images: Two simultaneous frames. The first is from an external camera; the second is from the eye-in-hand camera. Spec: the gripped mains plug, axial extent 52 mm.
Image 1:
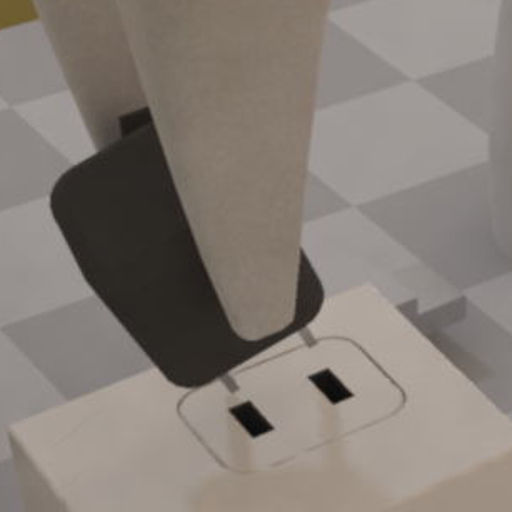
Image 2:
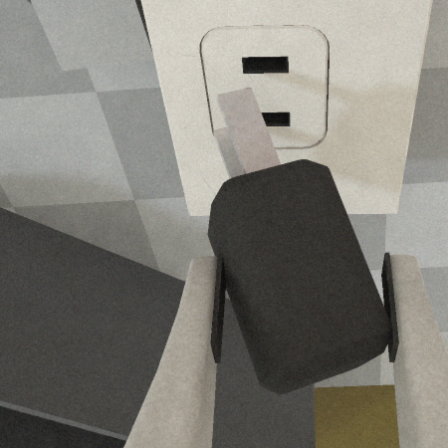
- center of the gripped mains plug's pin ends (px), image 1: (266,353)
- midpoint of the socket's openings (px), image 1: (291,402)
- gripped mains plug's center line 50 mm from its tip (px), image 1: (151,195)
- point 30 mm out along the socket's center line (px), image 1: (264,228)
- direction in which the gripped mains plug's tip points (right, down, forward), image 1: [0.18, 0.46, 0.87]
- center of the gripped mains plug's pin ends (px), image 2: (230,110)
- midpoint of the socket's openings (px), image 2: (267,93)
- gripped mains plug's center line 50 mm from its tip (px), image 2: (325,365)
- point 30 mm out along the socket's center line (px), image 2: (262,213)
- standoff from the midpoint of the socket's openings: 4.8 mm
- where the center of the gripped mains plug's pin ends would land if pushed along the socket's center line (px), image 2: (232,93)
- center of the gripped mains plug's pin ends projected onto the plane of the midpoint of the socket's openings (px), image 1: (270,379)
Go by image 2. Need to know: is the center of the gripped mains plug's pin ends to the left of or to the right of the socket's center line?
left
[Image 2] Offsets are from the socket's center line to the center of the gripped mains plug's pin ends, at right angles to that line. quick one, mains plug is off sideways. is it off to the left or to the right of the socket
to the left
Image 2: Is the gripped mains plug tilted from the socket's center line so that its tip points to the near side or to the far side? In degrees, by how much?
near side, 21°
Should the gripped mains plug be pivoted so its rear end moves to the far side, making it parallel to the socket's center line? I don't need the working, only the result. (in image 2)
no
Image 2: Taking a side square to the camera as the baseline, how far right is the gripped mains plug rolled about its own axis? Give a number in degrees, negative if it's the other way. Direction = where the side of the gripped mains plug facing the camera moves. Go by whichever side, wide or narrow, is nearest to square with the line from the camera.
14
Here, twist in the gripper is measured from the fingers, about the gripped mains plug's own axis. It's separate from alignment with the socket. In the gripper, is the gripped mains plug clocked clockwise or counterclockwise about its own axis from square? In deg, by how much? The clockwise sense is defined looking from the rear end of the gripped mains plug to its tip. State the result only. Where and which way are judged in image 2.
clockwise, 11°
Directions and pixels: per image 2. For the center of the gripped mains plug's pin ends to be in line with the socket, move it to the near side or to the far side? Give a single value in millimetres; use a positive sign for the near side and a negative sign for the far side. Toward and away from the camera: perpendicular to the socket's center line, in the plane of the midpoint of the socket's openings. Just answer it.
0.7
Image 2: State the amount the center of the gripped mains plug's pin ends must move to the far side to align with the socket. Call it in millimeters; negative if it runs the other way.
-0.7
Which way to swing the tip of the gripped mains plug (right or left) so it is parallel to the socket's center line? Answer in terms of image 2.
right
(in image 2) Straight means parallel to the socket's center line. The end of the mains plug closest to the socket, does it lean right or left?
It leans left.
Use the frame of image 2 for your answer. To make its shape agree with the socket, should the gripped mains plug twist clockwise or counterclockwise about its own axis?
counterclockwise
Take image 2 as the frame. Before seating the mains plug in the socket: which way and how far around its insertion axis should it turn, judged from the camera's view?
counterclockwise 7°
